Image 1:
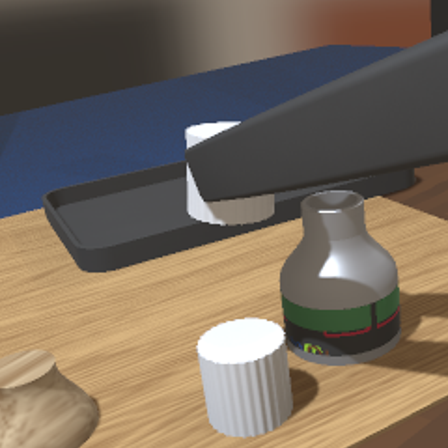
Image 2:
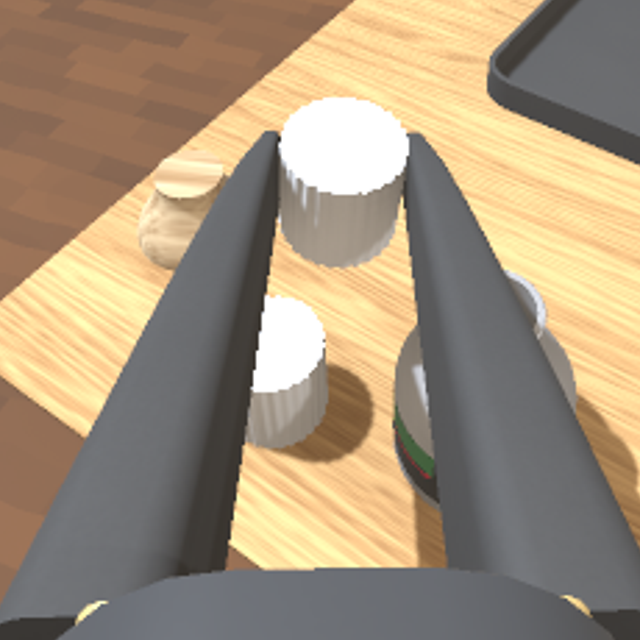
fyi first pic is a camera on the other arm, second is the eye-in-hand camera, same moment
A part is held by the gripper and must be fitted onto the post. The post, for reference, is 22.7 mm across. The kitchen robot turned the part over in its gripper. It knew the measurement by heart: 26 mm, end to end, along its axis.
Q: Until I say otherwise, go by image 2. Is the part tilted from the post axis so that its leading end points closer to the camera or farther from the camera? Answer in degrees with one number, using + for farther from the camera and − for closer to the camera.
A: 5

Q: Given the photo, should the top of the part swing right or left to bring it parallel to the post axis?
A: Left

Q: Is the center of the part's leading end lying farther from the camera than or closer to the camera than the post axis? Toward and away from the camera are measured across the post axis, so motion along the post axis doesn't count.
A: Farther
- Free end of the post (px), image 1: (332, 200)
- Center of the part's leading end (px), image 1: (231, 210)
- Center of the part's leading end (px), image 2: (337, 217)
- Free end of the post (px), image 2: (495, 307)
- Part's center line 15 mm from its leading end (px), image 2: (341, 177)
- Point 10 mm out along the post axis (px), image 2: (499, 278)
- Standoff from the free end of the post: 7.8 mm
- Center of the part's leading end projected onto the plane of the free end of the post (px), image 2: (338, 239)
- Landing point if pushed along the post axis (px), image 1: (234, 233)

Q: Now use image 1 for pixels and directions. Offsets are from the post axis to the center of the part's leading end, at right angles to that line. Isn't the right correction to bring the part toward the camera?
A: No

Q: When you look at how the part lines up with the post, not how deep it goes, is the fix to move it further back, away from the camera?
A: Yes
